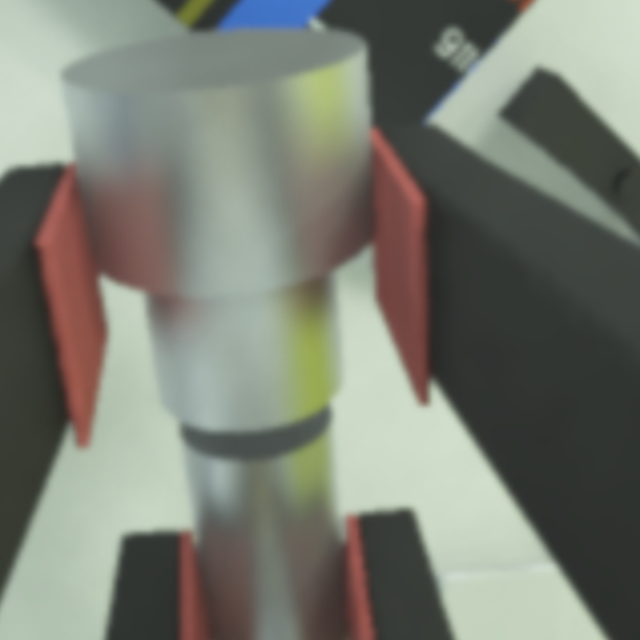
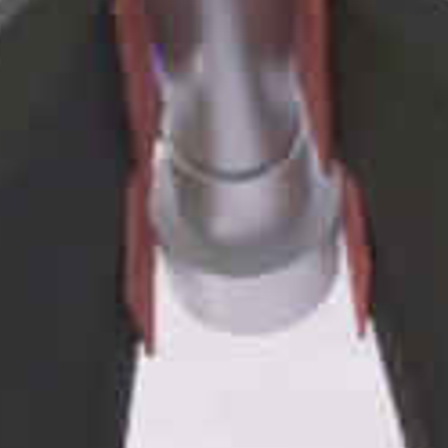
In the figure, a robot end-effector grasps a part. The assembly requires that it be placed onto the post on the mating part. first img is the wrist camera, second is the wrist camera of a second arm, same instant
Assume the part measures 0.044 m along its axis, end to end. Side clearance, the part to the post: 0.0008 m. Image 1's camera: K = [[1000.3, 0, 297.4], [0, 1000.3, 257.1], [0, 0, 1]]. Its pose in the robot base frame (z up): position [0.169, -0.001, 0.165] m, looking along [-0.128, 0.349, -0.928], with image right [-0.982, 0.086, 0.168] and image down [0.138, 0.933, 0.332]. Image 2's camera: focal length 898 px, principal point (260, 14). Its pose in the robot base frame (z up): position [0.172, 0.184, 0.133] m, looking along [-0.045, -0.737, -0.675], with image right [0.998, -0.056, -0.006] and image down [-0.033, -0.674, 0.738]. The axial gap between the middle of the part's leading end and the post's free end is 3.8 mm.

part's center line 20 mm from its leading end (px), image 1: (235, 244)
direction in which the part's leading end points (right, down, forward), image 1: [0.08, 0.92, 0.38]
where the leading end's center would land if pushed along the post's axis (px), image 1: (254, 407)
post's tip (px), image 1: (255, 417)
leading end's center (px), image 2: (235, 119)
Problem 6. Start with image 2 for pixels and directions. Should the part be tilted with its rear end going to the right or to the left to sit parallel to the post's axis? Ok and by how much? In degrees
0°
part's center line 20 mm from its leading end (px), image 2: (244, 185)
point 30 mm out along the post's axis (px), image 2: (246, 216)
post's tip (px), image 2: (234, 118)
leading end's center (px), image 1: (251, 382)
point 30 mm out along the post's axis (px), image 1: (232, 205)
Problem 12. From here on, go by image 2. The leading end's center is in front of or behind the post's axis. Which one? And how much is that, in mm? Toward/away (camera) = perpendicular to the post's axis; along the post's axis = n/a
2.7 mm behind
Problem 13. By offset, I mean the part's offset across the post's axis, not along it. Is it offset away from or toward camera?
Away
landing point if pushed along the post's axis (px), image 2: (233, 104)
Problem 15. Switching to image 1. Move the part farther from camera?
No
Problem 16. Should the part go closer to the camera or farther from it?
Closer
